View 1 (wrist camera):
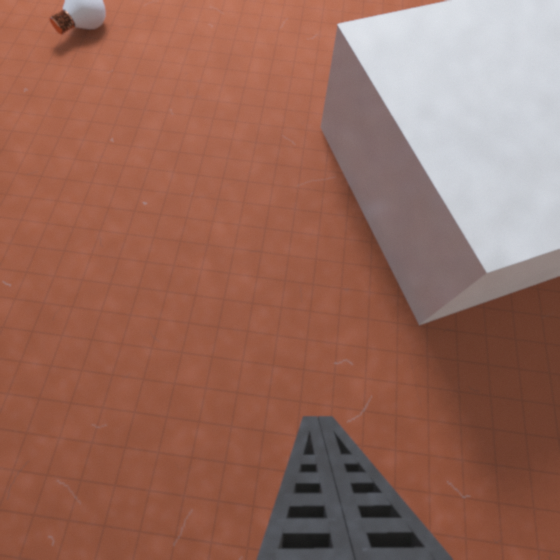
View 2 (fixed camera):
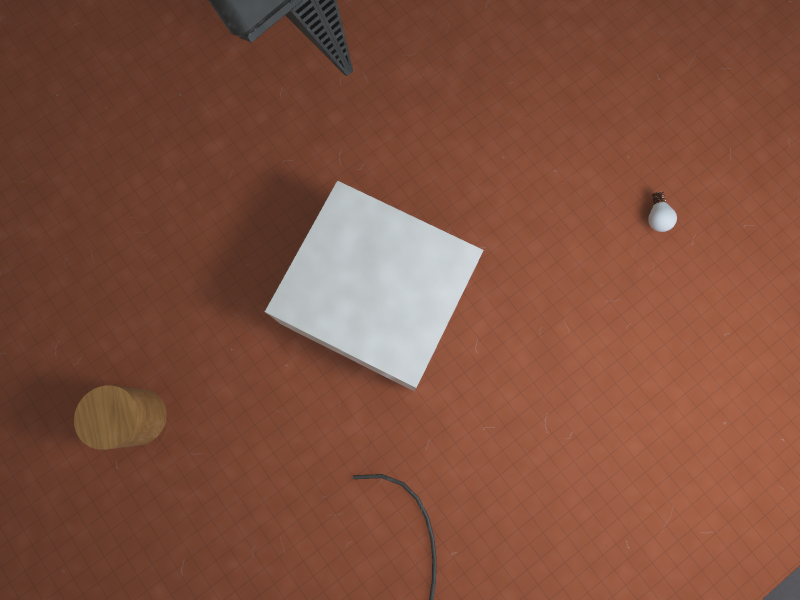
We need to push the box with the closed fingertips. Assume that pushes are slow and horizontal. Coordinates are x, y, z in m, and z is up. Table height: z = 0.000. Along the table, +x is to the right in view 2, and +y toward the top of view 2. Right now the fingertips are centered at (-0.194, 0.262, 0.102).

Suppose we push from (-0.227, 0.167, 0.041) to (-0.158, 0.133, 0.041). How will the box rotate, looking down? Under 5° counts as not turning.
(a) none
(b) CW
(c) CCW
b
